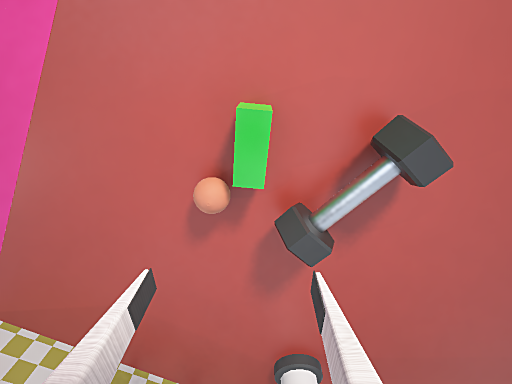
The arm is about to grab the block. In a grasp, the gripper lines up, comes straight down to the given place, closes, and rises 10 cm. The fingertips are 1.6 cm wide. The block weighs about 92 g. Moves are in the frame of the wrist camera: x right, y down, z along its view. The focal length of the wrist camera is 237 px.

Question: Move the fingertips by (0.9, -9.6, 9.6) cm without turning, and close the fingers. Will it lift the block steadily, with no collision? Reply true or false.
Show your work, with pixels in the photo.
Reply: Open fingertips: (206, 144) and (297, 144)
Their height above the table: 3.3 cm
Way in: clear.
The fingers overlap it by 1.0 cm from their tips.
Width at the pads: 3.2 cm
Once gripped, the pads press on it about 5° from head-on.
Weight: about 92 g
Center of mass: (251, 145), 0.4 cm horizontally from the middle of where it's gripped
The pads can hold that.
Answer: true
